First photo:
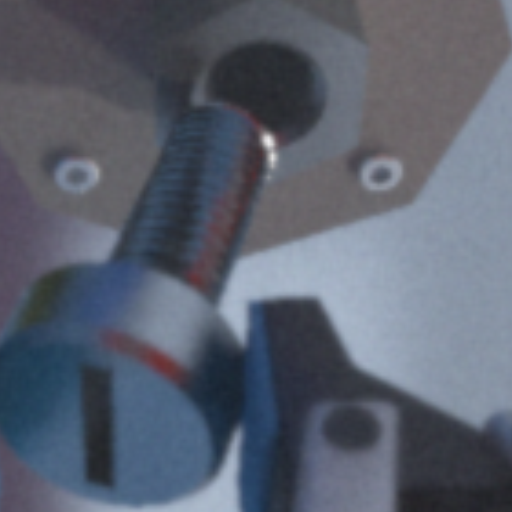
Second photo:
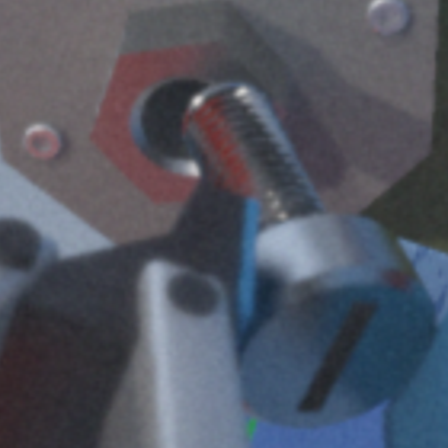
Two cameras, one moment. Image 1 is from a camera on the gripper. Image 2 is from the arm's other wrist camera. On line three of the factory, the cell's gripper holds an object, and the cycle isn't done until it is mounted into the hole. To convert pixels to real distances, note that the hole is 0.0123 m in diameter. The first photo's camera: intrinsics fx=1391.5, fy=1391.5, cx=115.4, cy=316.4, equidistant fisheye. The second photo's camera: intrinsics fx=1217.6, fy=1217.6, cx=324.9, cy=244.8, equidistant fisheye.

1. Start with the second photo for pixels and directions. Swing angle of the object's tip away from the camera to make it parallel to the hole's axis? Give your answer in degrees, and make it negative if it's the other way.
4

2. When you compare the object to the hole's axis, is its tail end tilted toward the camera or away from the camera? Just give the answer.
away

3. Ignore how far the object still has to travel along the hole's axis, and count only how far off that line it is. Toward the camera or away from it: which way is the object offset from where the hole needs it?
Toward

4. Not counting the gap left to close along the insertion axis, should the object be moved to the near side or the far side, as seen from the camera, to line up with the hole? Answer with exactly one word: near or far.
far

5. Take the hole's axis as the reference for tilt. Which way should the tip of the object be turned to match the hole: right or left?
Right

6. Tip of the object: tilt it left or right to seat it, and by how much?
Right by 18°

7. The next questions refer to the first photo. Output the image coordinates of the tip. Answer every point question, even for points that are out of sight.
[223, 145]

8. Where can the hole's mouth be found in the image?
[260, 96]

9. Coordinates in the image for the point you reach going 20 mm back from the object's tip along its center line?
[172, 260]

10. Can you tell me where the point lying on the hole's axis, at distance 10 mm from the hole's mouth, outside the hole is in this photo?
[268, 150]

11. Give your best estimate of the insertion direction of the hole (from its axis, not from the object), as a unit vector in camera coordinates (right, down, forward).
[0.00, -0.68, 0.74]

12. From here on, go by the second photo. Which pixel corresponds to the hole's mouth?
[186, 125]

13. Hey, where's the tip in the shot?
[226, 118]

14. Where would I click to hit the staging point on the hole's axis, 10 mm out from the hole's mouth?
[180, 166]

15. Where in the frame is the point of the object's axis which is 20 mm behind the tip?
[270, 216]

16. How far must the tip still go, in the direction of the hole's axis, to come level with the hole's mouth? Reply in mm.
2.9 mm

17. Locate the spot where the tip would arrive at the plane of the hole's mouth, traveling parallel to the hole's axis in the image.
[227, 107]

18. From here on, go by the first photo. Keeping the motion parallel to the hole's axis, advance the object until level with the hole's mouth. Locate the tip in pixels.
[221, 130]

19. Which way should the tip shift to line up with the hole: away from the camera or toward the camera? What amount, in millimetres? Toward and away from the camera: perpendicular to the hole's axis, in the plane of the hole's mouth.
3.8 mm toward

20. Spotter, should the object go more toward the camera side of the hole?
Yes
